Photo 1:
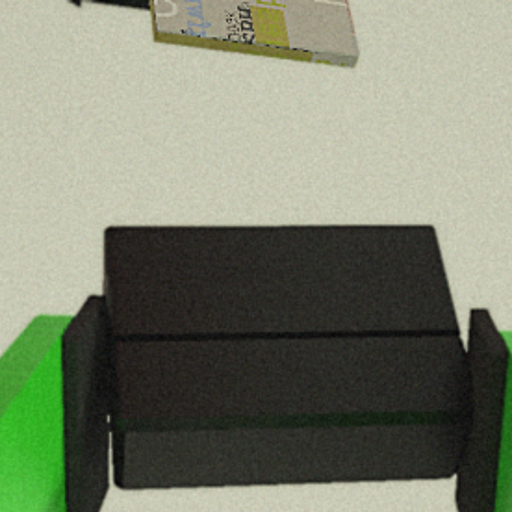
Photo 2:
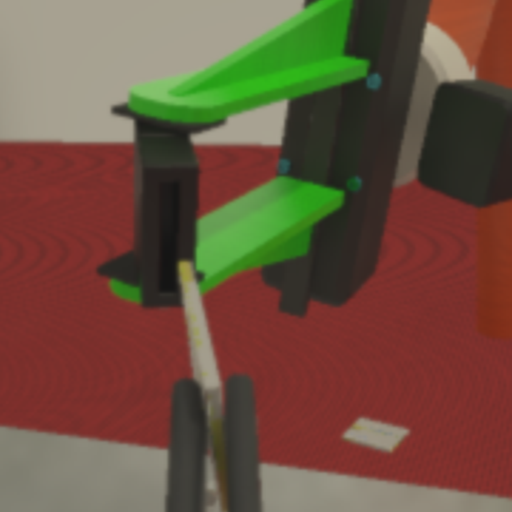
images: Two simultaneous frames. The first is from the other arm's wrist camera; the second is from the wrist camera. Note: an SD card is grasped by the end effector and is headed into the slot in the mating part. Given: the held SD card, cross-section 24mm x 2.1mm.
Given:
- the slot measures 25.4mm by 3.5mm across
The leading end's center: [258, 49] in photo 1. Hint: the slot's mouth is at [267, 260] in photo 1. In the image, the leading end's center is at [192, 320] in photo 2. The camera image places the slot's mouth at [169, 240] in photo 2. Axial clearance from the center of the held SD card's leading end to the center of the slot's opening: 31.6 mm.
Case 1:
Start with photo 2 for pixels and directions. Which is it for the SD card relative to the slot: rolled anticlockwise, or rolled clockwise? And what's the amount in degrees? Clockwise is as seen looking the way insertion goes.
8° anticlockwise

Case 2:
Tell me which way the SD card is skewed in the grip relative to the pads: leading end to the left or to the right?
Left

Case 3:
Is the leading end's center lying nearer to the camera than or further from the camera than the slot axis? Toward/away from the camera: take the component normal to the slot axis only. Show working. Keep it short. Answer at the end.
Photo 2: leading end at [192, 320], slot at [169, 240]
Photo 1: leading end at [258, 49], slot at [267, 260]
Let g be the gap along the axis, d the offset away from photo 2's camera, and s the offset to the right in photo 2
s ≈ 1.1 mm
In photo 2 it looks 14.1 mm out along the axis: 0.51 g + 0.86 d - 0.01 s = 14.1
In photo 1 it looks 23.7 mm out along the axis: 0.75 g + 0.26 d + 0.61 s = 23.7
Solving: g = 31.5 mm, d = -2.3 mm
So: Nearer

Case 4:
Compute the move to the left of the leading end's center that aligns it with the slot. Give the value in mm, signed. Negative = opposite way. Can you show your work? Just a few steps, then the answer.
Leading end at [192, 320], slot at [169, 240]
Gap along the axis ≈ 31.6 mm
Pushed straight in, it lands at [173, 229]
Its miss has a component of 5.7 px to the right
Scale that way ≈ 5.07 px/mm
Offset = 5.7 / 5.07 = 1.1 mm
So: 1.1

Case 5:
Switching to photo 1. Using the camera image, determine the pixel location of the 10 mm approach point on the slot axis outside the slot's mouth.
[256, 189]

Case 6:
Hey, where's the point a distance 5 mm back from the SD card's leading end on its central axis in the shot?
[254, 21]

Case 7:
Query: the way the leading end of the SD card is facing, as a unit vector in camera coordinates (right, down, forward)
[0.11, 0.82, -0.55]

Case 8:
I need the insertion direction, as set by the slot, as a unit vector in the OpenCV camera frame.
[0.11, 0.82, -0.55]

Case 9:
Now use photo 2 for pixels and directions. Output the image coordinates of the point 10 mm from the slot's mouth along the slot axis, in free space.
[175, 266]

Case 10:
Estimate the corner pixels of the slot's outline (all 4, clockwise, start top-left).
[161, 183], [180, 182], [177, 293], [159, 294]

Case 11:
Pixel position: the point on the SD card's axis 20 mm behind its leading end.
[209, 397]

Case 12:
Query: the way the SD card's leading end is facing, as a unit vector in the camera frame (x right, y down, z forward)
[-0.20, -0.50, 0.84]

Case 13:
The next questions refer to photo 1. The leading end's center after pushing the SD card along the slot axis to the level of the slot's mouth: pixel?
[292, 256]
